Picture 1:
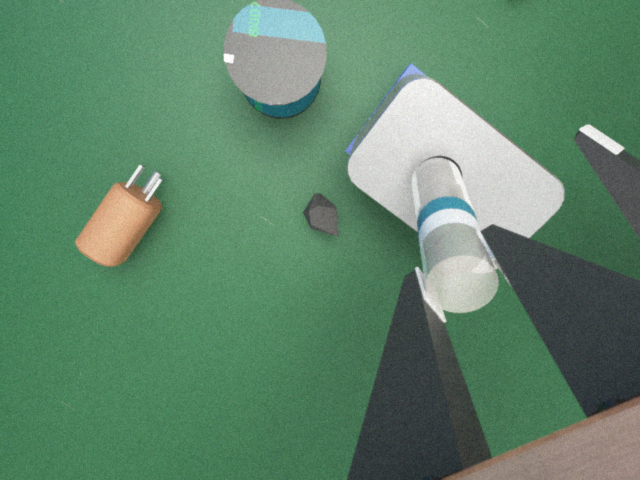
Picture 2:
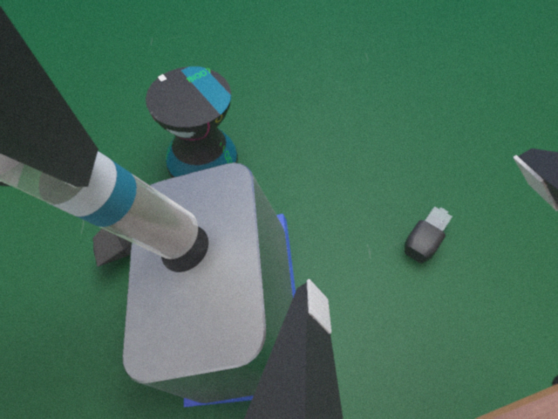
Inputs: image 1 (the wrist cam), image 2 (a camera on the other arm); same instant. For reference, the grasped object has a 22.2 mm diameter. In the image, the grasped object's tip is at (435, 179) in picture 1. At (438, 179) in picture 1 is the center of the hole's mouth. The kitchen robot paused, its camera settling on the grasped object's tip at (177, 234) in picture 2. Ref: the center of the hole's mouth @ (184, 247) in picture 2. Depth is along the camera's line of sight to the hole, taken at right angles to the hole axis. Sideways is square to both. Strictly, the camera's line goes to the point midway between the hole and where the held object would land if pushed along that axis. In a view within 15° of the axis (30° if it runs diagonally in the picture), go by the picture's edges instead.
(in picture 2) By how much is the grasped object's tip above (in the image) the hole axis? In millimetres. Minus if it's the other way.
1.9
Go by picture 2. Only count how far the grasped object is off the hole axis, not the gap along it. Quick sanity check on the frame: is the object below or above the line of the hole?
Above
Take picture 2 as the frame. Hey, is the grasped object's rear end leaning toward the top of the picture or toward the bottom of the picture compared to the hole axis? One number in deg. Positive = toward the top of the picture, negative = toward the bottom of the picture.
-9
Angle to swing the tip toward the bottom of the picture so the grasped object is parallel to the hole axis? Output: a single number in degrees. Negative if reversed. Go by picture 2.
9
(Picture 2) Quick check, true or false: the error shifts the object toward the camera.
False
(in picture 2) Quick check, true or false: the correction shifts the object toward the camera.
True
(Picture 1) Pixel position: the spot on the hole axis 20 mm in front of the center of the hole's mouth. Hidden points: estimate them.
(442, 190)
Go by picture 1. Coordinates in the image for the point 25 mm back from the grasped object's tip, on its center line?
(441, 203)
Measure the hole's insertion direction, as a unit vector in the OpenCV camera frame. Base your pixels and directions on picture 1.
[0.13, -0.36, 0.92]
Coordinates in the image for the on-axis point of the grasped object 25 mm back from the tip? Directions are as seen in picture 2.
(140, 213)
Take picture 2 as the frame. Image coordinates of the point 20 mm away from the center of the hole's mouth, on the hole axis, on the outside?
(162, 227)
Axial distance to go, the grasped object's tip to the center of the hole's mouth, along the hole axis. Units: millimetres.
7.9 mm
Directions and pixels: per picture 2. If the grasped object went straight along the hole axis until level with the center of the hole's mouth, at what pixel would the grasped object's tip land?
(185, 242)
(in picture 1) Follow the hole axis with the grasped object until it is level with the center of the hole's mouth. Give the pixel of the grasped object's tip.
(434, 175)
